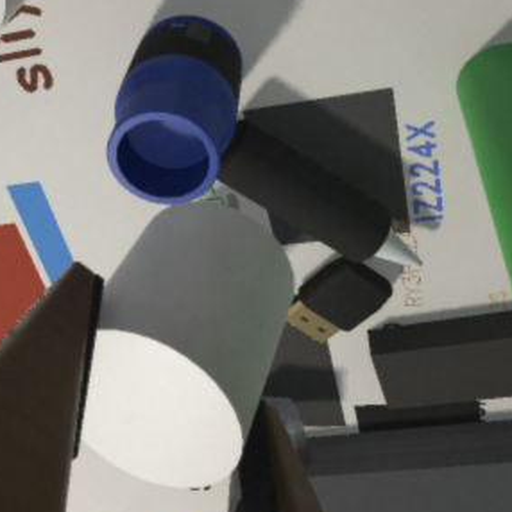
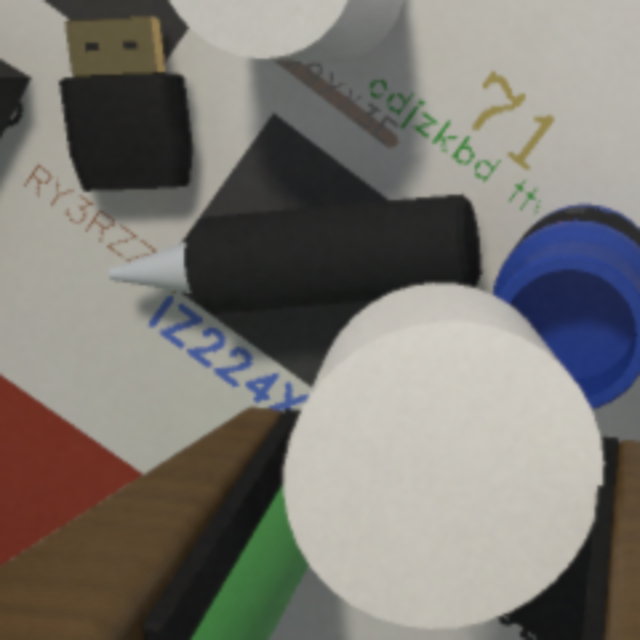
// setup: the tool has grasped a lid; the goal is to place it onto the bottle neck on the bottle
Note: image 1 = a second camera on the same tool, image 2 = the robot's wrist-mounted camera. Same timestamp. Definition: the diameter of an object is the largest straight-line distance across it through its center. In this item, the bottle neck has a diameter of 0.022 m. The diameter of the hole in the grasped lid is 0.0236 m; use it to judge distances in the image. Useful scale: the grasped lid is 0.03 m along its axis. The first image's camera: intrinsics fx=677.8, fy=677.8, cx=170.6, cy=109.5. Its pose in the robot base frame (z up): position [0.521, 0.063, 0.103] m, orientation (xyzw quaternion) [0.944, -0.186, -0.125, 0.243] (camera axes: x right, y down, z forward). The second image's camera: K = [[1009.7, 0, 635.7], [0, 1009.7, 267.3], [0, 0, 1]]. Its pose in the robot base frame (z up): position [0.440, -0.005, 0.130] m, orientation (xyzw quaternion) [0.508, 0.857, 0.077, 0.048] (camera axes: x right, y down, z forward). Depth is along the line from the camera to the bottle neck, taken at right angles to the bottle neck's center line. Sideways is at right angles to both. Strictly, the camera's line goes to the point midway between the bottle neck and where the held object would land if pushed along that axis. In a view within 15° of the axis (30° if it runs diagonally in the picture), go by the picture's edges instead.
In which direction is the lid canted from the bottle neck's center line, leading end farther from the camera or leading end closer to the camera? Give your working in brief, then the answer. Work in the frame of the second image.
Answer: Leading end at [439, 399]
30 mm back along its center line: [448, 476]
If it were straight, that would be at [370, 508]
The difference has a component of 55.9 px closer to the camera
At about 10.96 px/mm, that's 55.9 / 10.96 = 5.1 mm
Its rear end leans asin(5.1 / 30) = 10° that way, so its leading end points farther from the camera
=> Farther

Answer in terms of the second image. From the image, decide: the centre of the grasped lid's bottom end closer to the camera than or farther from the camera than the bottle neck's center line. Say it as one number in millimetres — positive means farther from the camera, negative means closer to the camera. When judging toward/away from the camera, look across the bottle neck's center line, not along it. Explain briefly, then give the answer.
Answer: The second image: leading end at [439, 399], bottle neck at [569, 335]
The first image: leading end at [215, 269], bottle neck at [162, 160]
Let g be the gap along the axis, d the offset away from the second image's camera, and s the offset to the right in the second image
s ≈ -11.3 mm
In the second image it looks 11.0 mm out along the axis: 0.26 g + 0.95 d + 0.16 s = 11.0
In the first image it looks 15.1 mm out along the axis: 0.59 g - 0.53 d - 0.61 s = 15.1
Solving: g = 20.9 mm, d = 7.8 mm
=> +7.8

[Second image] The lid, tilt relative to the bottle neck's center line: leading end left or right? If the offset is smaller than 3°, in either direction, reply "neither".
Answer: Left
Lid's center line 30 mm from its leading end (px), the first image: [142, 411]
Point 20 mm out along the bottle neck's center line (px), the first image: [143, 229]
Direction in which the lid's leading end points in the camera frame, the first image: [0.37, -0.42, 0.83]
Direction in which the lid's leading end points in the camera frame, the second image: [-0.22, -0.09, 0.97]
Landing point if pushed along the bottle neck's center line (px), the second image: [469, 351]
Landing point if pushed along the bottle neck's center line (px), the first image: [225, 192]
